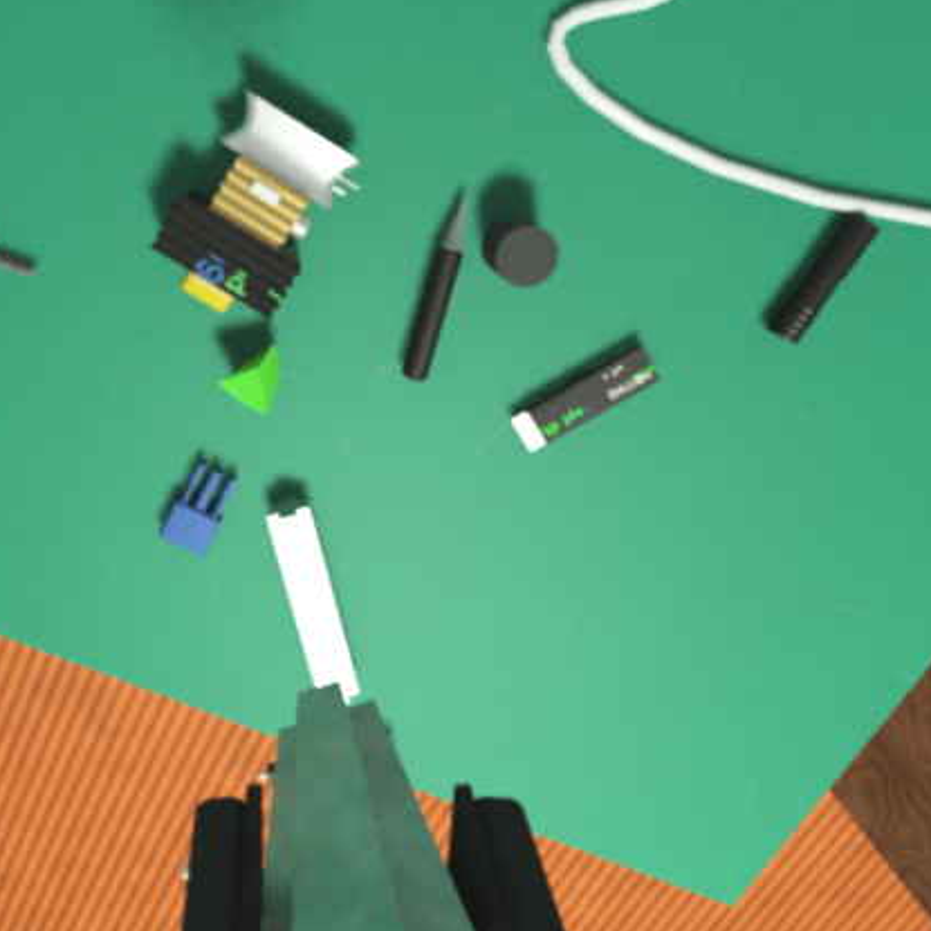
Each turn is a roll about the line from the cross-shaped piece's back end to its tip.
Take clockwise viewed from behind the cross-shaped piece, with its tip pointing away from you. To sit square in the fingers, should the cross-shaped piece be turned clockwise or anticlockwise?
clockwise
